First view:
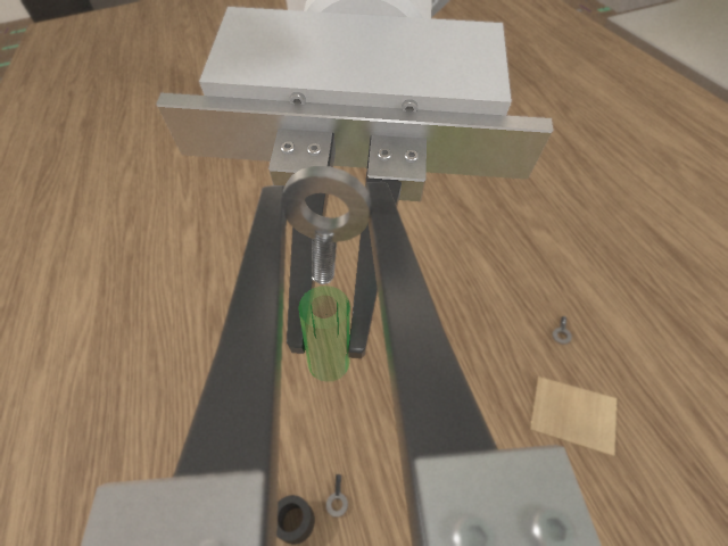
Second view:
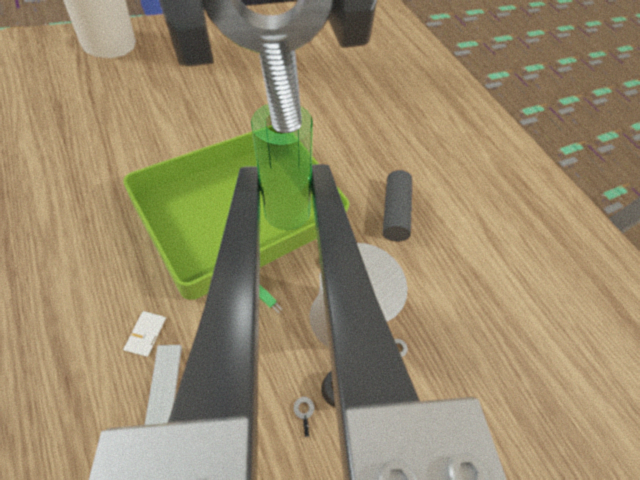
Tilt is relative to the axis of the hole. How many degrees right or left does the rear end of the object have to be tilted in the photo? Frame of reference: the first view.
4° left.

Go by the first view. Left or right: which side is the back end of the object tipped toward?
Right

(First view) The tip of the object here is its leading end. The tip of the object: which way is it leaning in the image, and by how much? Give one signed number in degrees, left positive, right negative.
4°

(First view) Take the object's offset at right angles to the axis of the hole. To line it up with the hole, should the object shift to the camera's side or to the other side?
the camera's side

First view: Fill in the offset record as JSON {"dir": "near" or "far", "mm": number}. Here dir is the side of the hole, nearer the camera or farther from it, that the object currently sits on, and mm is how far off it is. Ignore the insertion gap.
{"dir": "far", "mm": 5}
